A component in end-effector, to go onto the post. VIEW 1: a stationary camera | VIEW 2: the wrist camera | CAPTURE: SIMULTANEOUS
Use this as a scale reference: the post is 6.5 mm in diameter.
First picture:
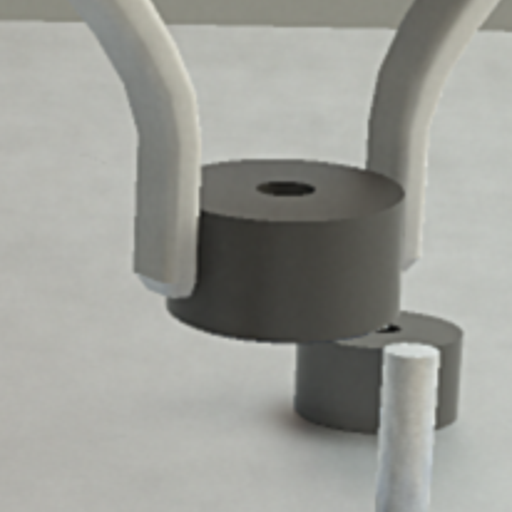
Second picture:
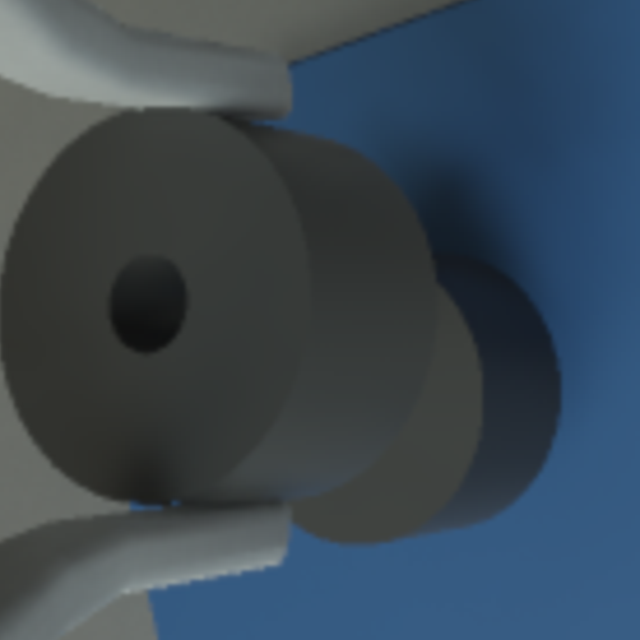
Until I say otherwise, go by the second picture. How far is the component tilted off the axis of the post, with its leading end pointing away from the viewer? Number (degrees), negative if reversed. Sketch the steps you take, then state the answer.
If it were straight, the component would be seen about 37° from end-on
It's seen about 40° from end-on
Its rear end leans 40 - 37 = 3° away from the viewer, so its leading end points toward the viewer
Final answer: -3

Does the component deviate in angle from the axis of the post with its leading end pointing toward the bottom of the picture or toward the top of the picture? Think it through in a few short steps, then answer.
Leading end at [287, 316]
10 mm back along its center line: [196, 308]
If it were straight, that would be at [200, 316]
The difference has a component of 8.9 px toward the top of the picture
At about 13.78 px/mm, that's 8.9 / 13.78 = 0.6 mm
Its rear end leans asin(0.6 / 10) = 3° that way, so its leading end points toward the bottom of the picture
Final answer: Down

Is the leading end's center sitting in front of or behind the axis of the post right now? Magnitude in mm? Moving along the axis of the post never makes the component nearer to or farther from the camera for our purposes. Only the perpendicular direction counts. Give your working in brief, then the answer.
The second picture: leading end at [287, 316], post at [147, 410]
The first picture: leading end at [283, 308], post at [411, 350]
Let g be the gap along the axis, d the offset away from the second picture's camera, and s the offset downward in the second picture
s ≈ -7.0 mm
In the second picture it looks -10.5 mm out along the axis: 0.65 g + 0.76 d + 0.02 s = -10.5
In the first picture it looks 4.1 mm out along the axis: 0.97 g - 0.18 d + 0.16 s = 4.1
Solving: g = 2.5 mm, d = -15.7 mm
Final answer: In front, 15.7 mm
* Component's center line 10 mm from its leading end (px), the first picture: [285, 227]
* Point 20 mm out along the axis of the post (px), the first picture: [421, 183]
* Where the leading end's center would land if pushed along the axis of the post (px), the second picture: [307, 316]
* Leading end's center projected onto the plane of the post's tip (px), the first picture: [282, 327]

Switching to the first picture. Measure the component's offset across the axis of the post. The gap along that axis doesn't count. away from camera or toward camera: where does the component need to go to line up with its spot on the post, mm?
toward camera, 7.5 mm

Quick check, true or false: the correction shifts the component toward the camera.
True

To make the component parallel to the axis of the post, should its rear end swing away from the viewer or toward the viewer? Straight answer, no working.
Away

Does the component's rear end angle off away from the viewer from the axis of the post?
No
